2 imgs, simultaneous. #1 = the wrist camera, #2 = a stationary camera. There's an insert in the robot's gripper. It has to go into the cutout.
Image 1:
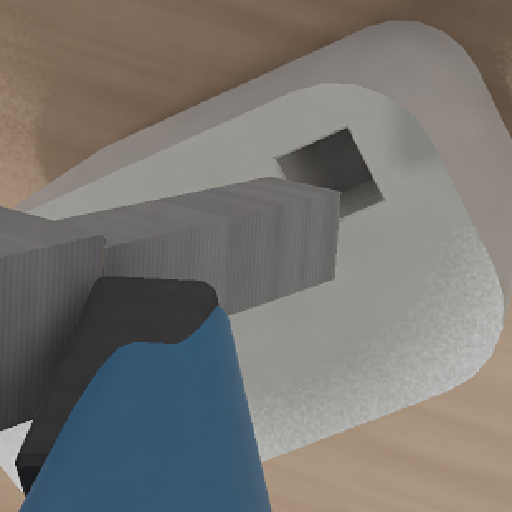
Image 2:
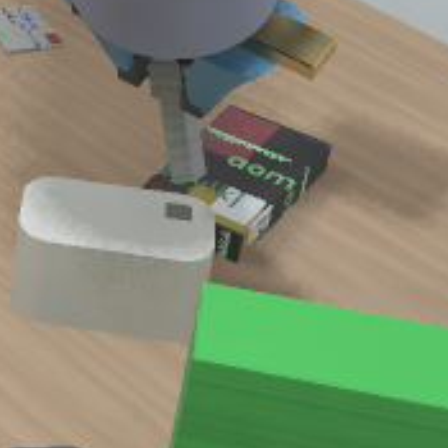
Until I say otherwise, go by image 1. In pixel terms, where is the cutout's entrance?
(329, 180)
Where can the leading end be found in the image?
(302, 227)
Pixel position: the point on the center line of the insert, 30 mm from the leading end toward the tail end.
(17, 304)
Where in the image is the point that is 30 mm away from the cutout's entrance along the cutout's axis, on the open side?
(229, 306)
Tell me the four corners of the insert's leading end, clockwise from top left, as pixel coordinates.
(270, 176), (340, 191), (334, 279), (264, 261)
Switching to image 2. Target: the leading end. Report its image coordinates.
(189, 177)
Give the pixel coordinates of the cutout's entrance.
(179, 211)
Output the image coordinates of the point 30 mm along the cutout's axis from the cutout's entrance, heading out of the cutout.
(193, 133)
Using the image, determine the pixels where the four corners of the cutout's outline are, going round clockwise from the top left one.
(166, 202), (192, 205), (191, 220), (165, 217)
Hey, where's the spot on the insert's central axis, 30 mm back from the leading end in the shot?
(175, 85)
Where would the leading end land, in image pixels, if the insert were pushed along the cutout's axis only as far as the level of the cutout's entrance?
(182, 212)
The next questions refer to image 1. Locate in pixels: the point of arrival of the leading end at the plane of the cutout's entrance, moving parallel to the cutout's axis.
(339, 178)
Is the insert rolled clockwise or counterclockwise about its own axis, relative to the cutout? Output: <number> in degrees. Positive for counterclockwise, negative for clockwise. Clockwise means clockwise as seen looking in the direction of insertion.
-27.7
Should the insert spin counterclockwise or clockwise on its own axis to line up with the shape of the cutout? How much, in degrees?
counterclockwise, 27.7 deg
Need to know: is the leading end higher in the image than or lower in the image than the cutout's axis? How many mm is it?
0 mm
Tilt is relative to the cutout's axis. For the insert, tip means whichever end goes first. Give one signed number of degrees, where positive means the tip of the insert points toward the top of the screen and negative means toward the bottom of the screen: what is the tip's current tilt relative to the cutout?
-8.4
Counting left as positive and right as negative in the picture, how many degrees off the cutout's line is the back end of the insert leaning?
22.5°
